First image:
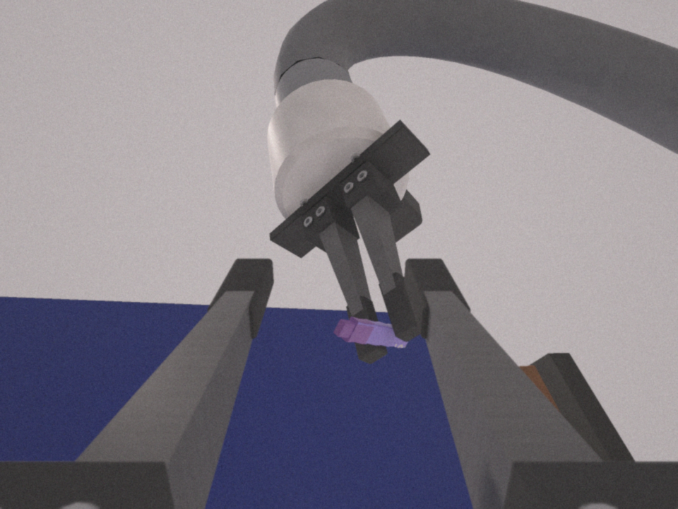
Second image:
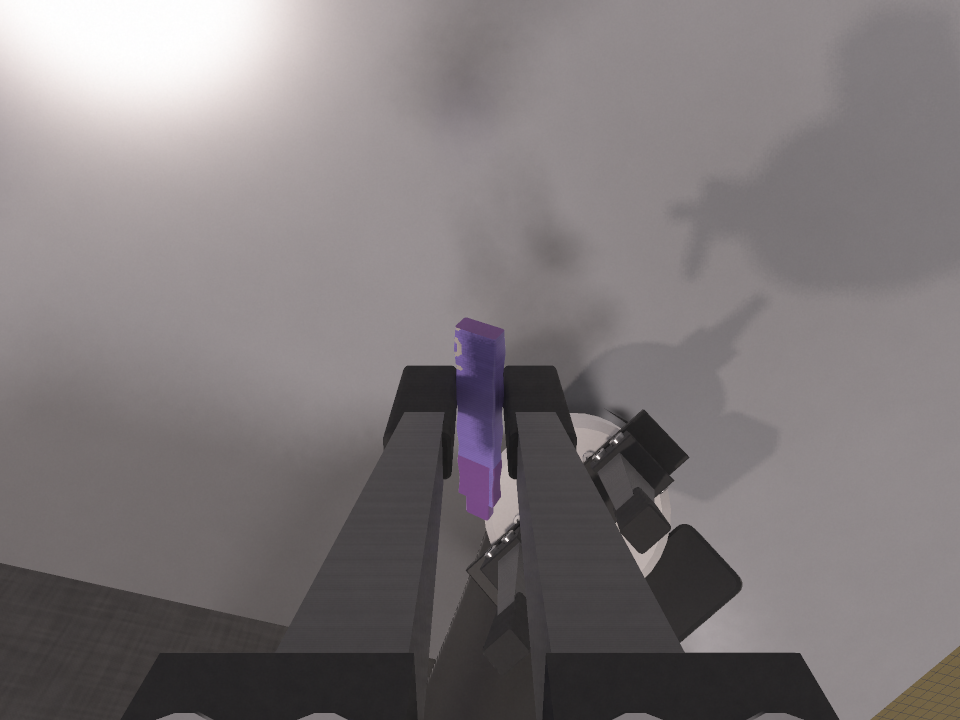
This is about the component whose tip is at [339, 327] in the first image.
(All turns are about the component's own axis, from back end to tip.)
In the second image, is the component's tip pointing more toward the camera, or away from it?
away
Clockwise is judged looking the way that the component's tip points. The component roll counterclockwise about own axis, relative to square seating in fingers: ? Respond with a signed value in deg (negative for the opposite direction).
-30
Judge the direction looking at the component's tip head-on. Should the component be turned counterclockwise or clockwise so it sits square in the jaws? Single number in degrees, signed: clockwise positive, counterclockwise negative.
+30
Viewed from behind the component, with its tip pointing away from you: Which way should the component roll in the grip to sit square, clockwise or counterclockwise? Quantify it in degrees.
30° counterclockwise
